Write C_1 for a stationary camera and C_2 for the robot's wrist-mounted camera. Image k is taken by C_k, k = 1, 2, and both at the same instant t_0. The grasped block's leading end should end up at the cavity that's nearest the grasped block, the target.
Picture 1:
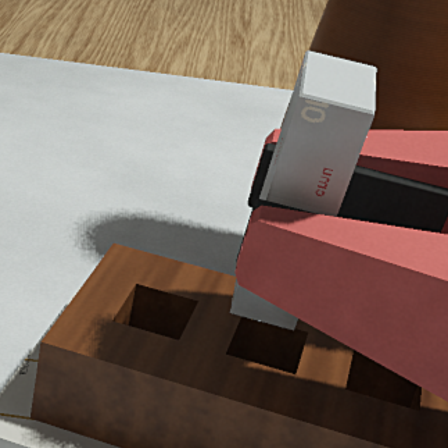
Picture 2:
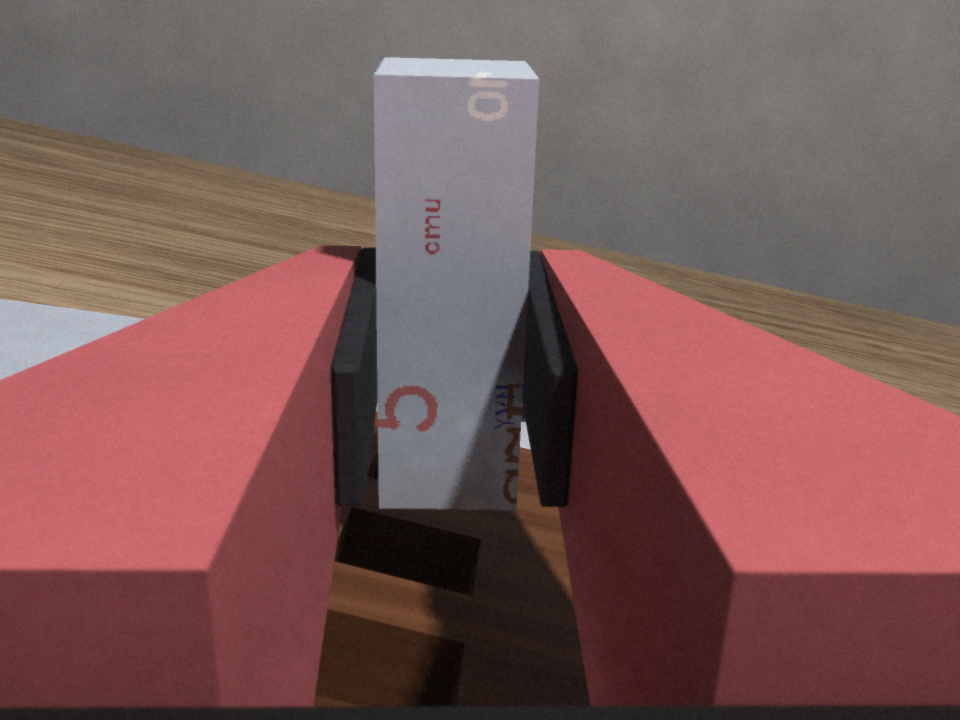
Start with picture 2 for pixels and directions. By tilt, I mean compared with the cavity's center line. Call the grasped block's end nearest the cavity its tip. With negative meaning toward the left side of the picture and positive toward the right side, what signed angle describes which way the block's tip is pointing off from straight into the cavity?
+11°
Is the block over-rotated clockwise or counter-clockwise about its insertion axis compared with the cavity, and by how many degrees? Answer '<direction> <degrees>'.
counter-clockwise 7
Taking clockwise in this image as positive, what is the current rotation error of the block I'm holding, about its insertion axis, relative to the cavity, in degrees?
-7°
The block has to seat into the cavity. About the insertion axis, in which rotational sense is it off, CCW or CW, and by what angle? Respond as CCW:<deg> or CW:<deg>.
CCW:7
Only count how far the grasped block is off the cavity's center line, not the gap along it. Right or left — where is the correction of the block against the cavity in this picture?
Left
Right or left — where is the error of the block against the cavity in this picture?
Right
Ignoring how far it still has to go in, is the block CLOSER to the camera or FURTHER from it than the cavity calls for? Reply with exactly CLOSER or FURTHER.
FURTHER
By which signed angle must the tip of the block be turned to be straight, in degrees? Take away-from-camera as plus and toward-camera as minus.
-5°
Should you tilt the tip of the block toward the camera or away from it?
toward
